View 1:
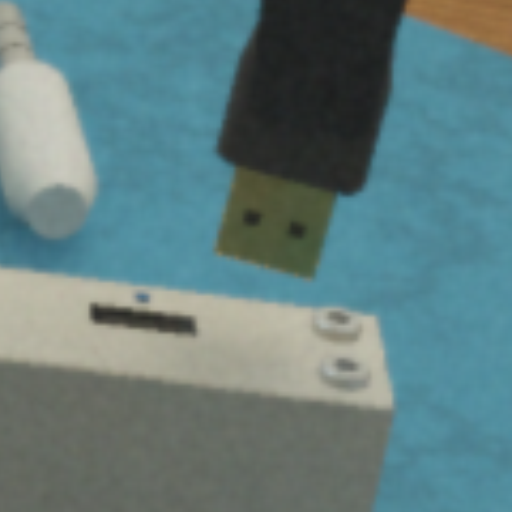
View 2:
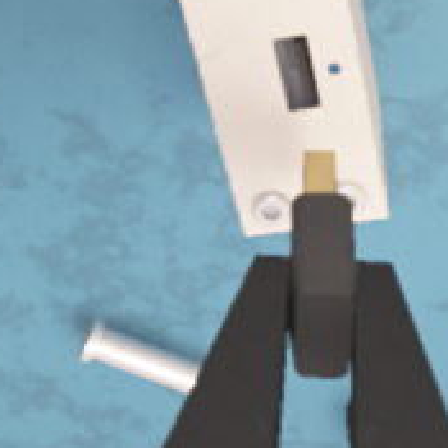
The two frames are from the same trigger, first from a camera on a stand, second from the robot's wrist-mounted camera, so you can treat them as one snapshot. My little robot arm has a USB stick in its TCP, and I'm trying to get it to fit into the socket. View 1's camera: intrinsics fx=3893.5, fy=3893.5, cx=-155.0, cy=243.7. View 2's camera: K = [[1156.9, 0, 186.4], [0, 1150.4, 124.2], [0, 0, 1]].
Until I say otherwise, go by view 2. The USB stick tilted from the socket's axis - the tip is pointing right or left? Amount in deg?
left, 1.3 degrees
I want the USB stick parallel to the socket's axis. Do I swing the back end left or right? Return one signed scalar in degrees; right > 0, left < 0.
-1.3
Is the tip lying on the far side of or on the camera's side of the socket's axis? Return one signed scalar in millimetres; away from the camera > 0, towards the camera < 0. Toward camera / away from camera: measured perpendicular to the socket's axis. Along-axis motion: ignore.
12
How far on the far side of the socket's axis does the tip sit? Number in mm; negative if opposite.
12
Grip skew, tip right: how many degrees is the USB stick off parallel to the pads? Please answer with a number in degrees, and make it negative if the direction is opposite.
-3.3
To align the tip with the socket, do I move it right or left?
left
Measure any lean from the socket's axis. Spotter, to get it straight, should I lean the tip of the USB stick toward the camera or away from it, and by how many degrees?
Away from the camera, 3.3°
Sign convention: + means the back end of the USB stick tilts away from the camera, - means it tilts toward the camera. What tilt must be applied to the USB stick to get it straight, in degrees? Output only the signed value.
-3.3
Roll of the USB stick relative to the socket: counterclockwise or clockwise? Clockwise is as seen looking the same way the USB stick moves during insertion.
clockwise
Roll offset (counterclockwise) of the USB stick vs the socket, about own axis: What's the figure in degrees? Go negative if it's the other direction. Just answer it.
-12.0
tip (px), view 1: (265, 260)
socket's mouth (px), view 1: (143, 319)
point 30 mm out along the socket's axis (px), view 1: (186, 86)
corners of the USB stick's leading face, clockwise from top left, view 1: (218, 239), (318, 266), (313, 282), (212, 254)
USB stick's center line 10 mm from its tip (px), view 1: (286, 183)
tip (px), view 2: (318, 181)
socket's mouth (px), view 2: (297, 74)
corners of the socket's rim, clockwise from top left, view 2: (271, 39), (306, 33), (322, 107), (288, 112)
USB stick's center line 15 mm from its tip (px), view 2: (320, 254)
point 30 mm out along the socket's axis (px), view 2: (293, 200)
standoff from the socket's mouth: 9 mm
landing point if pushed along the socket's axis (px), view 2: (318, 145)
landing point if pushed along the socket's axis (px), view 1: (251, 330)
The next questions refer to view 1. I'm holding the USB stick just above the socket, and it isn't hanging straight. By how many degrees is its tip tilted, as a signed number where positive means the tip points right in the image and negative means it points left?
-3.3°
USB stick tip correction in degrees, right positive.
3.3
